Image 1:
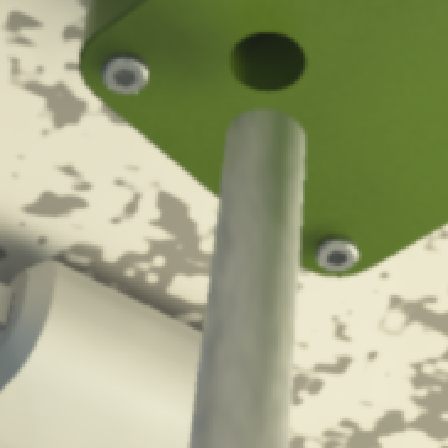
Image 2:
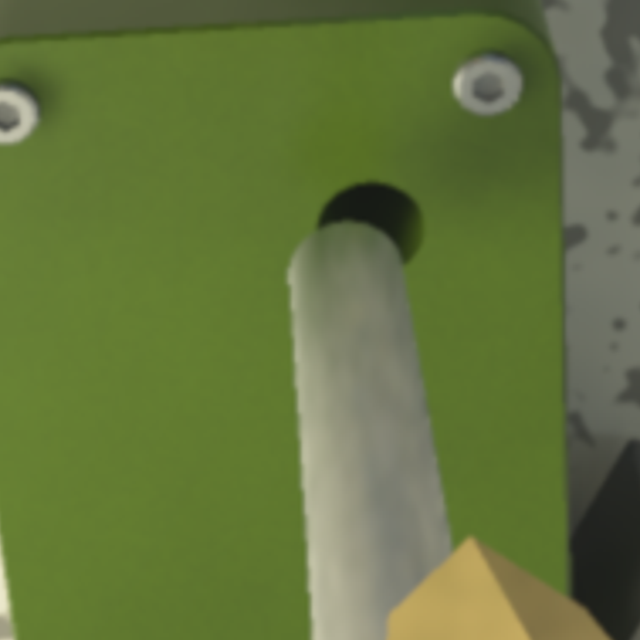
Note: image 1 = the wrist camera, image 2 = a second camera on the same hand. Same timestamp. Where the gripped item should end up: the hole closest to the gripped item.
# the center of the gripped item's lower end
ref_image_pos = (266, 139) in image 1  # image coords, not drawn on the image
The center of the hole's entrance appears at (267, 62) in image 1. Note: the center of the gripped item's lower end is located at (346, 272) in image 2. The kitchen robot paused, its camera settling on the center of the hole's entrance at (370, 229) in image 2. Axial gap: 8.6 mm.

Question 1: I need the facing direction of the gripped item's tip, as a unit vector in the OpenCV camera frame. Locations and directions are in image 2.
[-0.05, -0.33, 0.94]

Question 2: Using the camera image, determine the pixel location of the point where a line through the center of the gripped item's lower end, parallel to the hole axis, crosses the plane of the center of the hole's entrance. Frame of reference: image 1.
(266, 81)

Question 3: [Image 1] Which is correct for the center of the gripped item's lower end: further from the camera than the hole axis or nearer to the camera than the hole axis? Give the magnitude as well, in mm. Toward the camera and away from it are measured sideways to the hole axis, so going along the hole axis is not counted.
2.7 mm further

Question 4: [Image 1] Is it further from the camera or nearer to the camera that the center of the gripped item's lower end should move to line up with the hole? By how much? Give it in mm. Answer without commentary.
2.7 mm nearer

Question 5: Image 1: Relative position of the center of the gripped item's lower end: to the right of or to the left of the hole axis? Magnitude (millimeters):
0.1 mm left

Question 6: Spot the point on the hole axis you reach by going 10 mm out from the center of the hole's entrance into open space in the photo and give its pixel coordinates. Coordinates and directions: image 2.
(376, 304)

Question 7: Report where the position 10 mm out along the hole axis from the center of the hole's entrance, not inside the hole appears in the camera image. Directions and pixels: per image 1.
(267, 128)

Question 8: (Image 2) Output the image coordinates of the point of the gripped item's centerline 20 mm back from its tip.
(366, 441)

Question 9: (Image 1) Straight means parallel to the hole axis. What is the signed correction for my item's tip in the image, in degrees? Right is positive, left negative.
-3°

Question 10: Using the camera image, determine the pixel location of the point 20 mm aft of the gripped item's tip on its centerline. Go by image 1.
(251, 298)

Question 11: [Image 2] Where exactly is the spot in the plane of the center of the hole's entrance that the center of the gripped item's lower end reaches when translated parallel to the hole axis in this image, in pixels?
(343, 209)

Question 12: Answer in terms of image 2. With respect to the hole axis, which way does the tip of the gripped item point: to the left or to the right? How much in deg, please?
2° left

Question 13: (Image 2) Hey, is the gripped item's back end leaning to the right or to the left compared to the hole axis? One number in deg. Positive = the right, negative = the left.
+2
